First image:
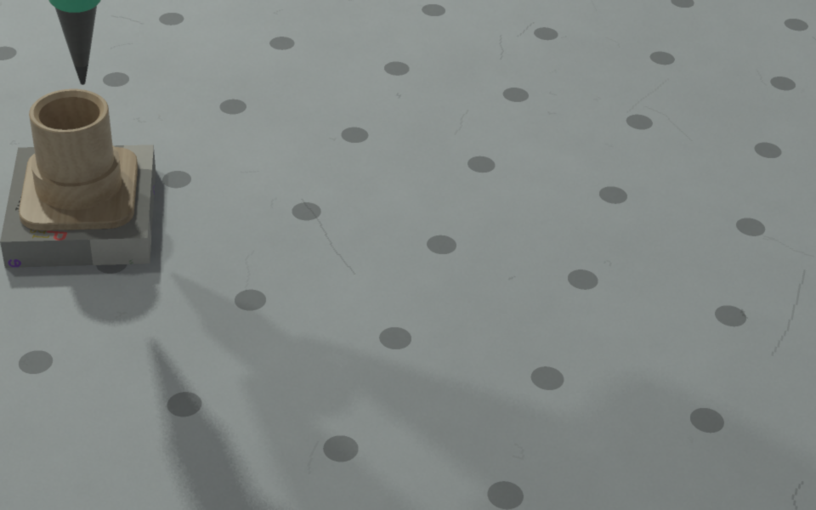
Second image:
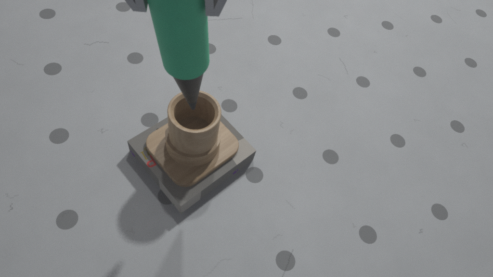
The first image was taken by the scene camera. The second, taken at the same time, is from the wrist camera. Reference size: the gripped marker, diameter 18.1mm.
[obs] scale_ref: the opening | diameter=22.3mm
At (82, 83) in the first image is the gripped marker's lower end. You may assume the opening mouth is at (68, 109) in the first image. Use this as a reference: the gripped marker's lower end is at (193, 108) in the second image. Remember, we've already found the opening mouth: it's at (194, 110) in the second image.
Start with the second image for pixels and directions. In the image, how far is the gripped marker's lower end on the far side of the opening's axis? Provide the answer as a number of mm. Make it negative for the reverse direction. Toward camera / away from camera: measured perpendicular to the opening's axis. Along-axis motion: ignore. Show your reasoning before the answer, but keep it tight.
The second image: lower end at (193, 108), opening at (194, 110)
The first image: lower end at (82, 83), opening at (68, 109)
Let g be the gap along the axis, d the offset away from the second image's camera, and s the offset to the right in the second image
s ≈ -0.8 mm
In the second image it looks 1.1 mm out along the axis: 0.58 g + 0.82 d = 1.1
In the first image it looks 9.0 mm out along the axis: 0.83 g + 0.42 d + 0.37 s = 9.0
Solving: g = 16.4 mm, d = -10.2 mm
Answer: -10.2
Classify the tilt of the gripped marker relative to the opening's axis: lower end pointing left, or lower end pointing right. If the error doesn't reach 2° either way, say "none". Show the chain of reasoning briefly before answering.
Lower end at (193, 108)
50 mm back along its center line: (183, 43)
If it were straight, that would be at (196, 30)
The difference has a component of 12.0 px left
At about 2.76 px/mm, that's 12.0 / 2.76 = 4.3 mm
Its back end leans asin(4.3 / 50) = 5° that way, so its lower end points right
Answer: right
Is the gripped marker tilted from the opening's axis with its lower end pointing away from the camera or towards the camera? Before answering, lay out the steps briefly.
If it were straight, the gripped marker would be seen about 35° from end-on
It's seen about 28° from end-on
Its back end leans 35 - 28 = 7° towards the camera, so its lower end points away from the camera
Answer: away
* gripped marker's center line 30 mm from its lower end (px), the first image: (77, 18)
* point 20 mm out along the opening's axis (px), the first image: (62, 64)
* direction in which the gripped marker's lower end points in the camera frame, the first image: [-0.11, 0.66, 0.75]
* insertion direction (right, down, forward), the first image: [-0.05, 0.76, 0.64]
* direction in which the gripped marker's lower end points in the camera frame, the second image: [-0.07, 0.40, 0.92]
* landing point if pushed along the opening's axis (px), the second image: (192, 126)
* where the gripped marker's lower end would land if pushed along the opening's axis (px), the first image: (87, 120)
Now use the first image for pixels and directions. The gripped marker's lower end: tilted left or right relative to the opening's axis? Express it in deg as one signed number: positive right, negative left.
-1
